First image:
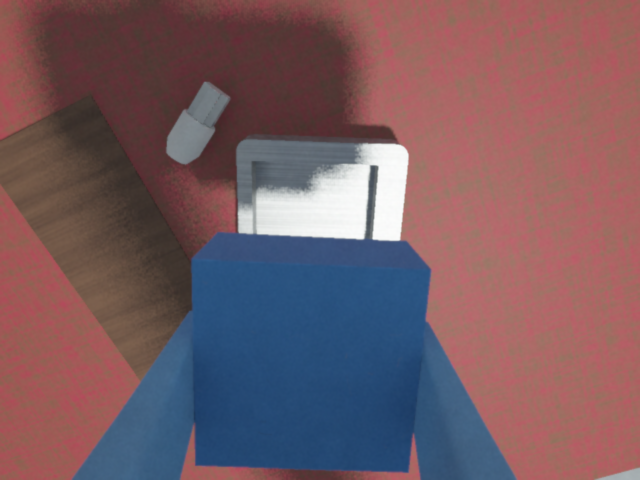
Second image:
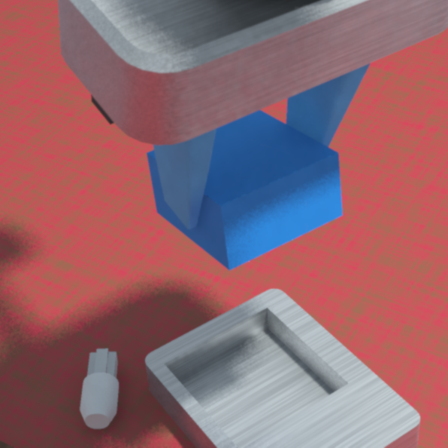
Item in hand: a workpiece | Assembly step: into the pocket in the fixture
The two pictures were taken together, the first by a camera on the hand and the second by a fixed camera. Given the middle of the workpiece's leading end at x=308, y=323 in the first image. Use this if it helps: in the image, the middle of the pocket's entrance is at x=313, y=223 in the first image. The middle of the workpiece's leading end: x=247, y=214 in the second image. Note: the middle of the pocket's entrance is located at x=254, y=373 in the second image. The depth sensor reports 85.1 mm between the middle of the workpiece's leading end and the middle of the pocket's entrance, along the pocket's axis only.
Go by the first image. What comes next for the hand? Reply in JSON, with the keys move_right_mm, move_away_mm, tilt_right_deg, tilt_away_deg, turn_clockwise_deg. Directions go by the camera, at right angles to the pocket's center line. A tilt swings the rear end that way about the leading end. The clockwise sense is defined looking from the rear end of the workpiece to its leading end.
{"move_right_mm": -0.1, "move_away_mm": -0.2, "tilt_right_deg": -1, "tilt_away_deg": 7, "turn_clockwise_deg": -1}
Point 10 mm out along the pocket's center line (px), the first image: x=313, y=231
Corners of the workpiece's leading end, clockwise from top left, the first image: x=218, y=231, x=406, y=240, x=390, y=406, x=218, y=400
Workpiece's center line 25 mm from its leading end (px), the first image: x=307, y=370
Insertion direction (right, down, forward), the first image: [0.00, -0.35, 0.94]
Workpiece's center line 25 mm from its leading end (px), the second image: x=240, y=154
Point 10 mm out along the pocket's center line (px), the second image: x=253, y=356
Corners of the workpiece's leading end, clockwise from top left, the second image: x=156, y=212, x=262, y=166, x=342, y=215, x=229, y=271
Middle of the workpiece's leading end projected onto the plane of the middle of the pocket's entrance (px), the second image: x=254, y=373
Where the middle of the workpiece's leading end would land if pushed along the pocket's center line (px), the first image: x=313, y=224
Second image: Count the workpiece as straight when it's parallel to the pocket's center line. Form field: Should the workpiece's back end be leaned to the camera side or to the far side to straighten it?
The back end should be leaned 6° to the camera side.
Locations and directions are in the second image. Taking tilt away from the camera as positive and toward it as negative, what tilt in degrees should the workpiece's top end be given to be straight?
-6°
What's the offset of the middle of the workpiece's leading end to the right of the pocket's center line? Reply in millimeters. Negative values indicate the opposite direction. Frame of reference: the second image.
0.2
